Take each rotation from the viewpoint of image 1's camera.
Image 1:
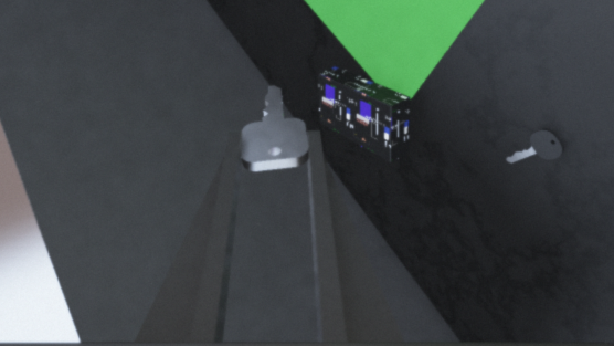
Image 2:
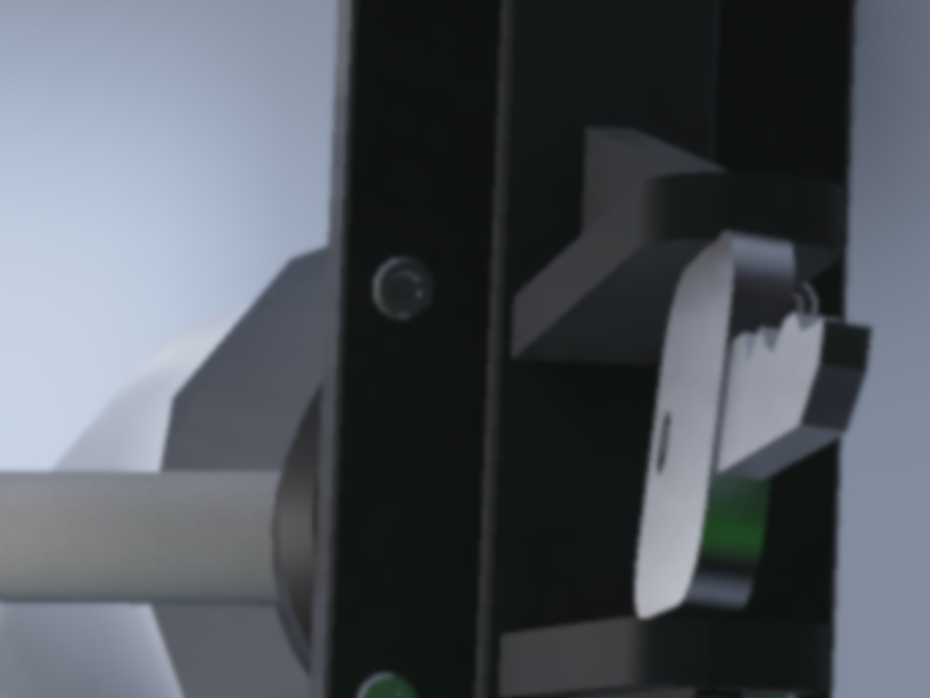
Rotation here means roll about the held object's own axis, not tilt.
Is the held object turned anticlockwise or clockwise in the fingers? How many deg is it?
anticlockwise, 6°
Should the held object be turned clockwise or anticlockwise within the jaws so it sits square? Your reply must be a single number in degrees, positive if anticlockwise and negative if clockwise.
-6
